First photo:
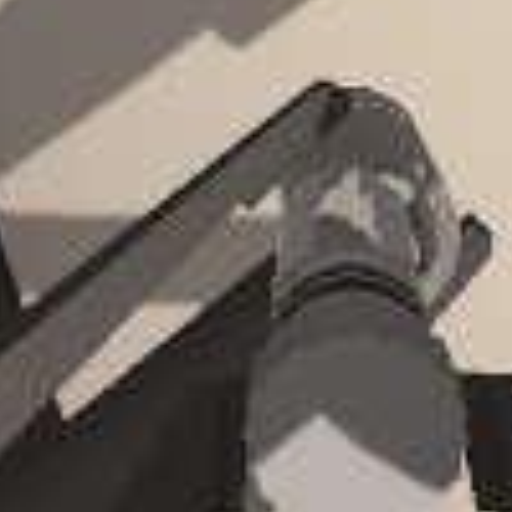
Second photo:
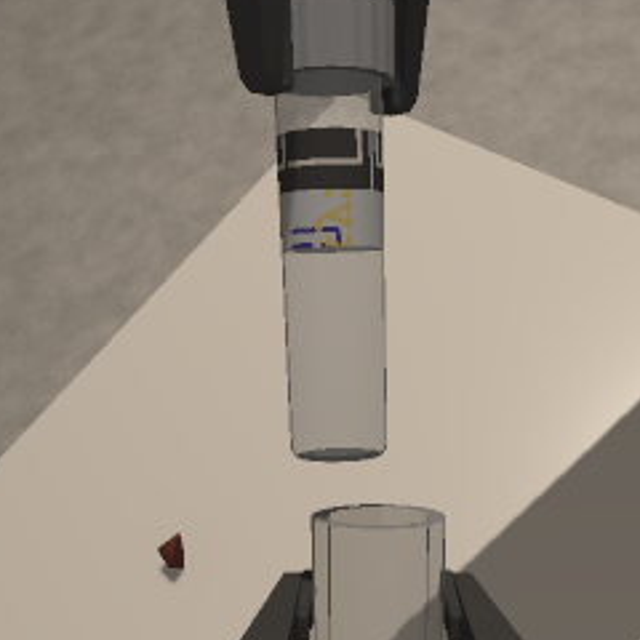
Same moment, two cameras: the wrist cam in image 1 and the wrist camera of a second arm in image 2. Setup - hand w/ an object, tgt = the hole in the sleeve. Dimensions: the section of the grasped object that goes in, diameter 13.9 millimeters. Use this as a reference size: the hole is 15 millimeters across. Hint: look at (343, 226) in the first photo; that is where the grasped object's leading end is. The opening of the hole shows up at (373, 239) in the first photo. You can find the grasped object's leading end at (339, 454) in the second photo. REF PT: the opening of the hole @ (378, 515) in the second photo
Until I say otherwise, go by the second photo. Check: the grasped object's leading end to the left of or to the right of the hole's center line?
left
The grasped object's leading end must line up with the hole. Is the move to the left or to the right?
right
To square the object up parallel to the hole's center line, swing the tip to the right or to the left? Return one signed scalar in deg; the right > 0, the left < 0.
-1
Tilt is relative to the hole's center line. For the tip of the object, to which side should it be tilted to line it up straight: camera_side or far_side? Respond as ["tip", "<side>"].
["tip", "camera_side"]
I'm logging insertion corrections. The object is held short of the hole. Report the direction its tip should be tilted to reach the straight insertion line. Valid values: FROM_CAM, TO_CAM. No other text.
TO_CAM
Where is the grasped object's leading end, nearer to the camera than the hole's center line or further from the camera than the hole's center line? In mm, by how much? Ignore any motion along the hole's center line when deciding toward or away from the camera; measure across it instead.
0 mm
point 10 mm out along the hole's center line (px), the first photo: (380, 265)
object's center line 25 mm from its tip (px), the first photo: (348, 303)
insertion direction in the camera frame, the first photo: [-0.06, -0.36, 0.93]
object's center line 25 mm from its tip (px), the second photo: (333, 272)
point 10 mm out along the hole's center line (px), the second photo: (378, 447)
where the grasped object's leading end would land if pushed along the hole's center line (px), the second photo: (339, 515)
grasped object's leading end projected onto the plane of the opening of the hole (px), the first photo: (337, 204)
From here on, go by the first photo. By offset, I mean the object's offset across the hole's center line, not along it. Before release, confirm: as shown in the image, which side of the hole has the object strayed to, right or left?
Left
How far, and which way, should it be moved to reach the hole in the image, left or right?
3 mm right
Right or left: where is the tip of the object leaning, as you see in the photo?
right
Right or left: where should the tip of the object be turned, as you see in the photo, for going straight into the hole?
left
